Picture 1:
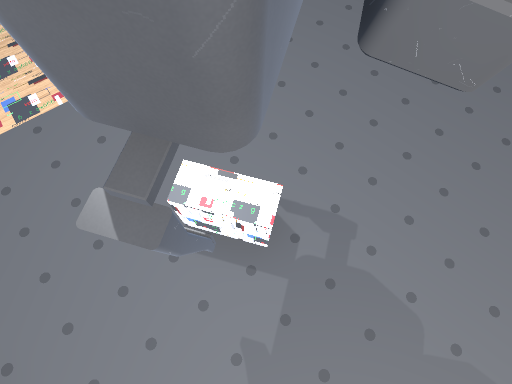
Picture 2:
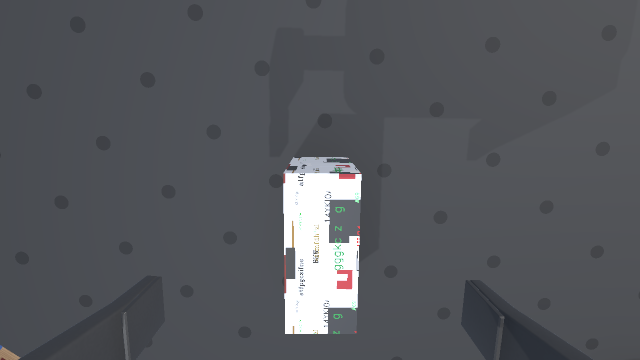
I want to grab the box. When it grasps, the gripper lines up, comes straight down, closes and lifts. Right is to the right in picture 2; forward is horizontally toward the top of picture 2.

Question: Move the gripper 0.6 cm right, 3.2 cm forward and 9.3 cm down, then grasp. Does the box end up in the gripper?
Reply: Yes.

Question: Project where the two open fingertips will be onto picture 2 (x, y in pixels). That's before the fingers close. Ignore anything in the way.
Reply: [237, 172] and [411, 175]

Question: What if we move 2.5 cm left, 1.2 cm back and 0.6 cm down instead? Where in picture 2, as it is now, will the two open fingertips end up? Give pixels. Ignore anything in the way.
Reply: [108, 318] and [390, 321]

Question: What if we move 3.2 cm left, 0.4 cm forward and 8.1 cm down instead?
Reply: [171, 220] and [353, 223]

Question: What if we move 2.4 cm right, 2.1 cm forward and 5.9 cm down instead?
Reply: [257, 202] and [462, 206]

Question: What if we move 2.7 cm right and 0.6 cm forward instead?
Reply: [236, 283] and [537, 286]
